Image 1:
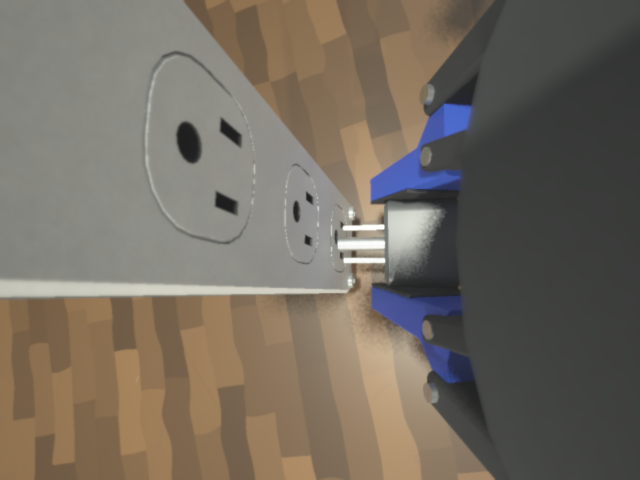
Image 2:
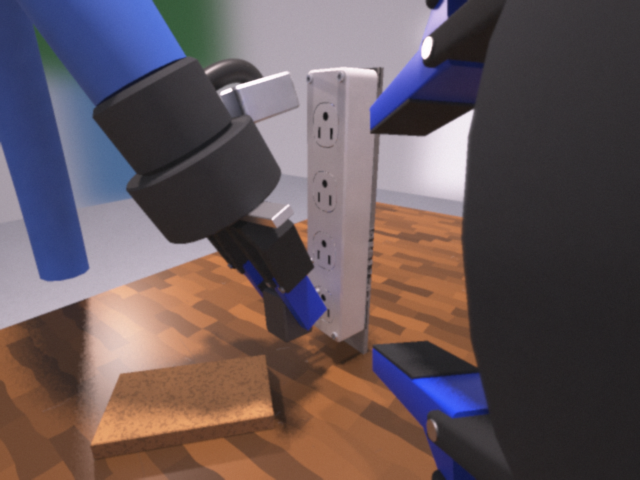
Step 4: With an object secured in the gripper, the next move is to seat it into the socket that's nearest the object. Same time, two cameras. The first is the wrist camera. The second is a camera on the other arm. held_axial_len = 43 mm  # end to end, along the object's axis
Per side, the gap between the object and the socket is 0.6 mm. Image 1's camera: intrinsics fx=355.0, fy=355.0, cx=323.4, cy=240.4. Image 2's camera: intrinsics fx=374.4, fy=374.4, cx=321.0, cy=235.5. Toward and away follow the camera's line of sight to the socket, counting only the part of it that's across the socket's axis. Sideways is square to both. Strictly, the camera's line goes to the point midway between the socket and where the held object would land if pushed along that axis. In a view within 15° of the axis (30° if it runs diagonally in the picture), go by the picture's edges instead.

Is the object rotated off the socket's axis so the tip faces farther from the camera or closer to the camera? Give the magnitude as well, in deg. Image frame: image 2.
0°

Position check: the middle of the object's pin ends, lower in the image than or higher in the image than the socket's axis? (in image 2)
Higher

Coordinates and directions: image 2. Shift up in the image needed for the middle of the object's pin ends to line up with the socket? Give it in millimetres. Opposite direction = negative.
-6
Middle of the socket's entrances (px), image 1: (339, 239)
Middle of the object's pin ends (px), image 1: (341, 244)
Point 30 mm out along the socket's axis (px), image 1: (416, 237)
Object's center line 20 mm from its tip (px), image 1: (393, 243)
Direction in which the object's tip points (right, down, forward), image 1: [-0.96, 0.02, 0.27]
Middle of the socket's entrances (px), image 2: (323, 304)
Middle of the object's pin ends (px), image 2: (319, 298)
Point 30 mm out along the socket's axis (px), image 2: (292, 316)
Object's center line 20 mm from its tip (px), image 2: (299, 306)
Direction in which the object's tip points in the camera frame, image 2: [0.77, -0.20, 0.61]
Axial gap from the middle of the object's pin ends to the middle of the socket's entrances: 2 mm
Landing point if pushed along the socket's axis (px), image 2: (321, 297)
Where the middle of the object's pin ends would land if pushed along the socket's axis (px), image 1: (336, 244)

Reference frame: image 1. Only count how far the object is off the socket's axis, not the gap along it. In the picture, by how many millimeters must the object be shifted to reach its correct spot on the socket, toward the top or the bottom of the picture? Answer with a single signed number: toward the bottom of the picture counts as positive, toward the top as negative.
-2 mm
